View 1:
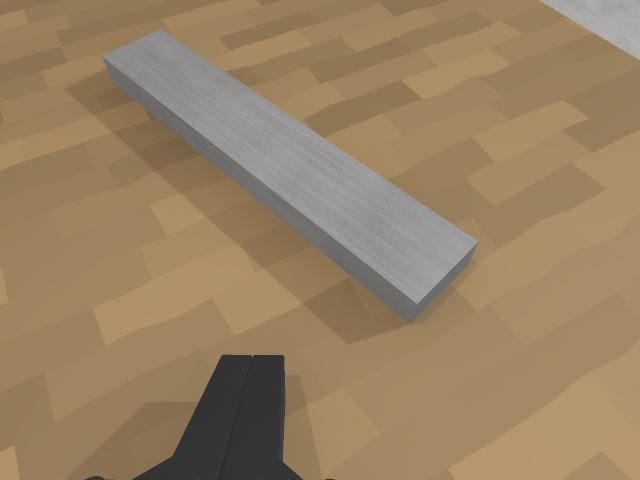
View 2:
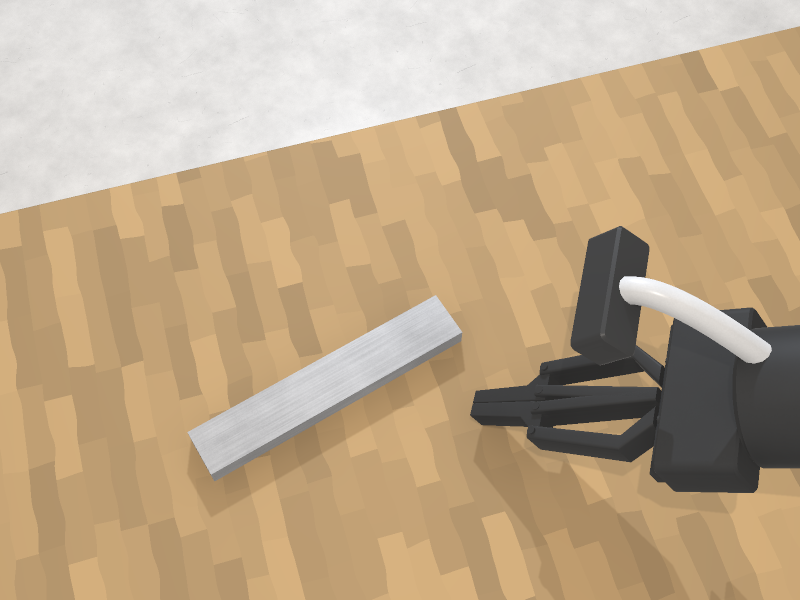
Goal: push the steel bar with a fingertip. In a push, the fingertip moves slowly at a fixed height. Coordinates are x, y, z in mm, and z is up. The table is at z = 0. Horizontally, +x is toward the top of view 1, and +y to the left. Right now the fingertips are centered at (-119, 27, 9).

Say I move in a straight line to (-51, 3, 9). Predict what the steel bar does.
It slides, and turns counterclockwise by about 15° (seen from above).
